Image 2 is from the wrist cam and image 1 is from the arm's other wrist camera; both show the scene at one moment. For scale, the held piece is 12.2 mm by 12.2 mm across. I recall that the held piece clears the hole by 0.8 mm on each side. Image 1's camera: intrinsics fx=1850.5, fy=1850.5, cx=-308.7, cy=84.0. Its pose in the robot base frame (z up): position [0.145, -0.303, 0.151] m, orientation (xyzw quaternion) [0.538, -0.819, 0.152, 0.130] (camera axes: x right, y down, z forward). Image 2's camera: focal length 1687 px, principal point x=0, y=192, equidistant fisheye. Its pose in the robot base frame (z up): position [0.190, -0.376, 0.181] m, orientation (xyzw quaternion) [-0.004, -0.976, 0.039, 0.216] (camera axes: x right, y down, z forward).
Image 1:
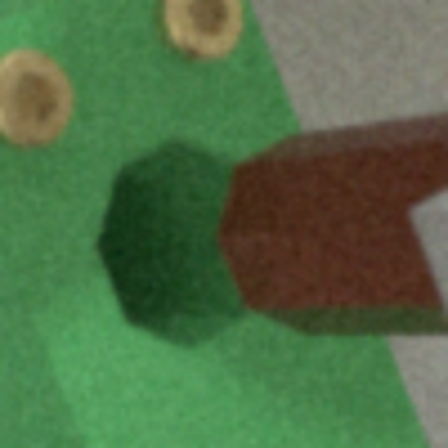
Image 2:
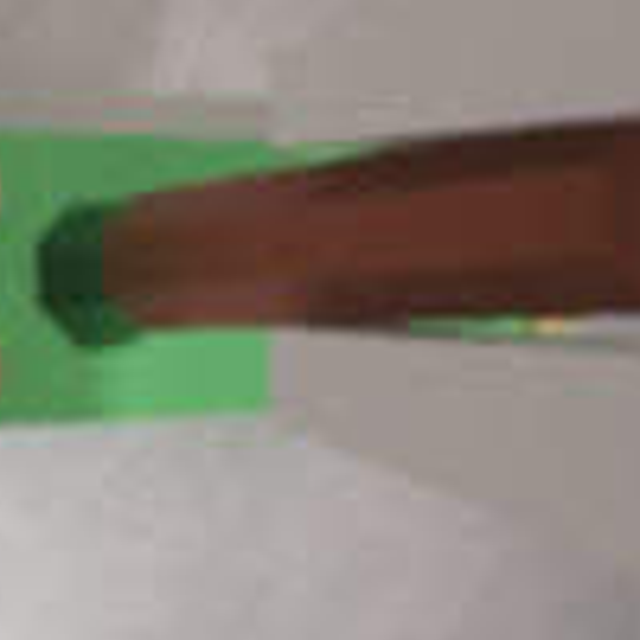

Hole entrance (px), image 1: x=187, y=244
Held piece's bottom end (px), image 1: x=297, y=234
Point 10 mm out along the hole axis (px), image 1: x=282, y=239
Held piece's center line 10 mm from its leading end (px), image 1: x=409, y=226
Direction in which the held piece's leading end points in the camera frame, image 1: [-0.38, 0.12, 0.92]
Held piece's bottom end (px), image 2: x=162, y=262
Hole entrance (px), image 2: x=104, y=273
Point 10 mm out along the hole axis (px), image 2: x=158, y=269
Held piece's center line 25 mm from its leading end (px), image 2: x=328, y=245
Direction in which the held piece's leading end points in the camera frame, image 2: [-0.41, 0.09, 0.91]
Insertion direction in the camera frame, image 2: [-0.42, 0.08, 0.90]
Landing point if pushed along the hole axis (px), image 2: x=103, y=266
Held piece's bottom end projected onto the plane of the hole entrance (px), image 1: x=193, y=239

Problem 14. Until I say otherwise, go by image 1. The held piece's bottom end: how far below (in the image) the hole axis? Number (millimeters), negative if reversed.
-0.3

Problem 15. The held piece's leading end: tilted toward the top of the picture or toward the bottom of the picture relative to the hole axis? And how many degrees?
Down, 0.6 degrees
